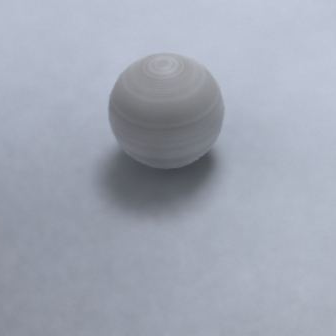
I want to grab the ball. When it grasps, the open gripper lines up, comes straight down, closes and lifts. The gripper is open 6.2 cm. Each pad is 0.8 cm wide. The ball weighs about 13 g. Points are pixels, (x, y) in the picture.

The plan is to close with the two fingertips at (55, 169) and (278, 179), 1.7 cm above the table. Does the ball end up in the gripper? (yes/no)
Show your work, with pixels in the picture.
Way in: clear.
Between the pads: nothing. They close 0.6 cm to the side of it.
Answer: no
